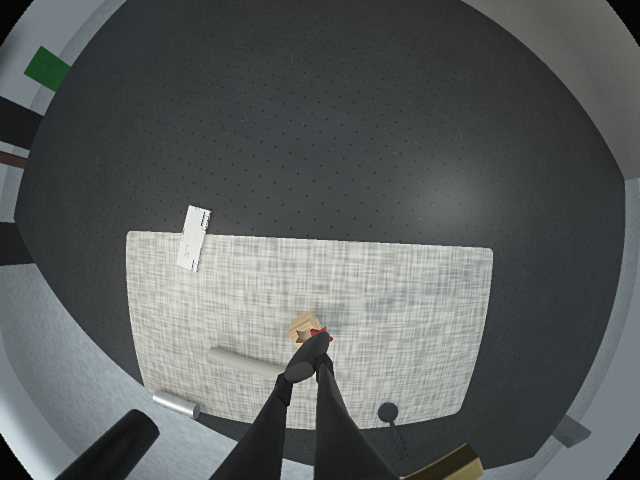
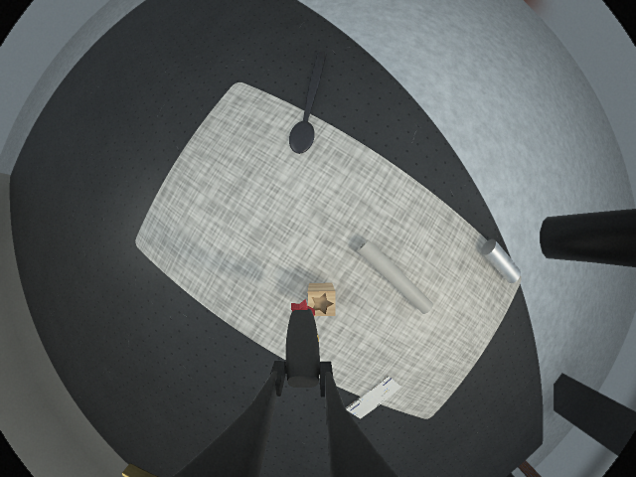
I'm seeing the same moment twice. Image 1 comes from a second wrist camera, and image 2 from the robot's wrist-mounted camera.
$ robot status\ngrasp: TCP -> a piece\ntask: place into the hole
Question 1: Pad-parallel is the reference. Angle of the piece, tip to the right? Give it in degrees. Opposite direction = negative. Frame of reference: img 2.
-3

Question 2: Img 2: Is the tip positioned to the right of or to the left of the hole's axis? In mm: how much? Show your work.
Tip at x=301, y=309, hole at x=321, y=303
Gap along the axis ≈ 16.0 mm
Pushed straight in, it lands at x=302, y=303
Its miss has a component of 18.7 px to the left
Scale that way ≈ 1.12 px/mm
Offset = 18.7 / 1.12 = 16.7 mm
Answer: left, 16.7 mm

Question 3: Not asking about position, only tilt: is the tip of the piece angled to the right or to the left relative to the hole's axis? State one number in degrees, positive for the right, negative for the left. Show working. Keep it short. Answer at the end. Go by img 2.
Tip at x=301, y=309
50 mm back along its center line: x=302, y=346
If it were straight, that would be at x=297, y=332
The difference has a component of 5.4 px to the right
At about 1.6 px/mm, that's 5.4 / 1.6 = 3.4 mm
Its rear end leans asin(3.4 / 50) = 4° that way, so its tip points to the left
Answer: -4

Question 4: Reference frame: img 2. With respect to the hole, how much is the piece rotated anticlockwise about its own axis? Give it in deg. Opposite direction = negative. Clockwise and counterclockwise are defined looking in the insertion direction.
0

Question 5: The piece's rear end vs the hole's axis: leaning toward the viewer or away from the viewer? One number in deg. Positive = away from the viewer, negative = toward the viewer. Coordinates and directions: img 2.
12

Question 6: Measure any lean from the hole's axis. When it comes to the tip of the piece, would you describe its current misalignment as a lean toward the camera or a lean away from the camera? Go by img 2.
Toward
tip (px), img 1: x=321, y=336
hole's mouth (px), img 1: x=305, y=337
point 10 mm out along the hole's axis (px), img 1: x=304, y=342
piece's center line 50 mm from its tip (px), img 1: x=310, y=354
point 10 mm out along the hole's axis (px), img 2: x=322, y=307
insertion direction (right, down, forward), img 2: [-0.01, 0.00, 1.00]
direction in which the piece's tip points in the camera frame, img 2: [-0.07, -0.21, 0.98]
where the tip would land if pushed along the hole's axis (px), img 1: x=320, y=329

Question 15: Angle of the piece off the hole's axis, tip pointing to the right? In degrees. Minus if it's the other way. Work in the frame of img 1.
9

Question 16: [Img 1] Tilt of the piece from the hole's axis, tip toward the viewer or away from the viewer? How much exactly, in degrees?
away, 9 deg
